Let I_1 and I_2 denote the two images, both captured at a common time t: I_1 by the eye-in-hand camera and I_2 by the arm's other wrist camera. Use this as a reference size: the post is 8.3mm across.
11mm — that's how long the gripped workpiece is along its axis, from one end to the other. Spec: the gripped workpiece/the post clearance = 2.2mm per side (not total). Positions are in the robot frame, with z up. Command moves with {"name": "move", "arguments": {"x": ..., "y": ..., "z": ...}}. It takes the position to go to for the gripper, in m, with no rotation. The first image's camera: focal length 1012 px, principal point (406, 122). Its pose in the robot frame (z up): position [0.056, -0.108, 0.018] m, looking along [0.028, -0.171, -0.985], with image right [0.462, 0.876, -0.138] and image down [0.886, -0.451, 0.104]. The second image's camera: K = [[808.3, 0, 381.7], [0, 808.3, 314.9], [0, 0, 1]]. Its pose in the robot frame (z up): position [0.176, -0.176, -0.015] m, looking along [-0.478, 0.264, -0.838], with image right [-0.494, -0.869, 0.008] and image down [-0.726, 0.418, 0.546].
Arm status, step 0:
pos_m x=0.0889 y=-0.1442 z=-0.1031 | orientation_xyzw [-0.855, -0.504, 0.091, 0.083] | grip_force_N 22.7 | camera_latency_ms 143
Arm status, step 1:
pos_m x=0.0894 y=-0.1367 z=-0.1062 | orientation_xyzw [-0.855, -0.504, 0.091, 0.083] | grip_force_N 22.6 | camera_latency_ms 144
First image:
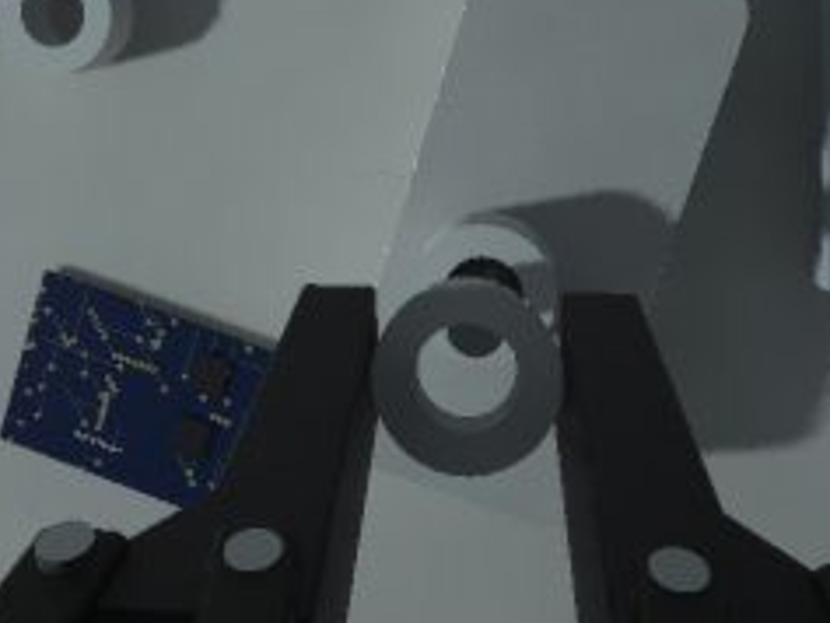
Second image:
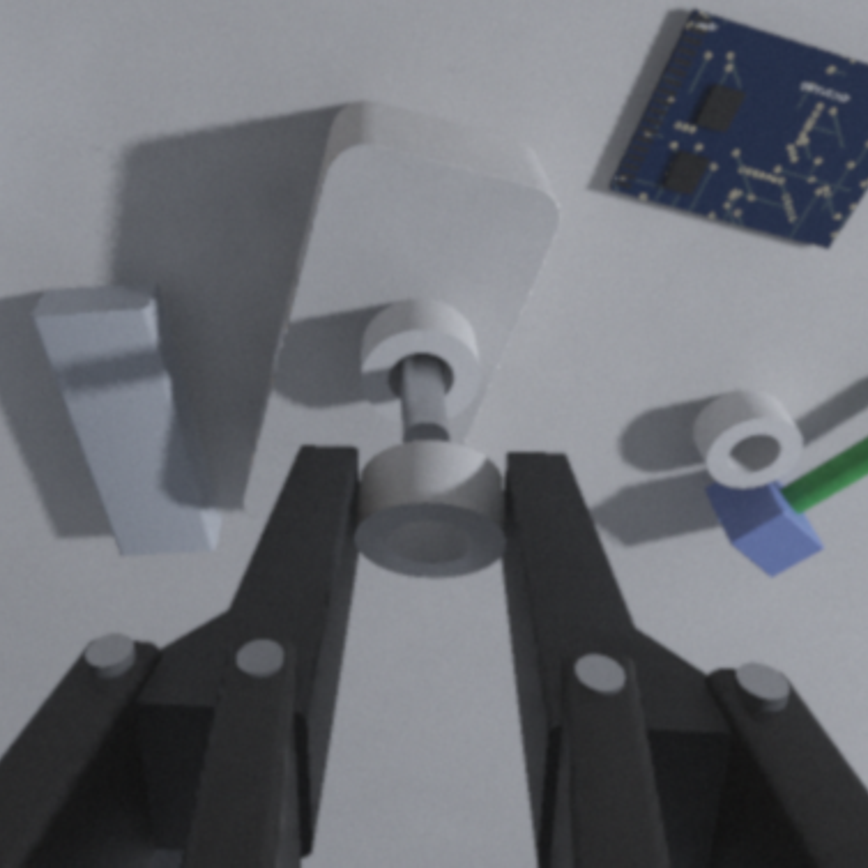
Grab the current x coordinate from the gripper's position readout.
0.0894
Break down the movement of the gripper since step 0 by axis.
x=0.0005 y=0.0075 z=-0.0031
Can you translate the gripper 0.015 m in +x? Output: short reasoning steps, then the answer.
Now at x=0.0894 y=-0.1367 z=-0.1062
Move by x=0.0150 y=0.0000 z=0.0000
x: 0.0894 + 0.0150 = 0.1044
y: -0.1367 + 0.0000 = -0.1367
z: -0.1062 + 0.0000 = -0.1062
Answer: {"name": "move", "arguments": {"x": 0.1044, "y": -0.1367, "z": -0.1062}}
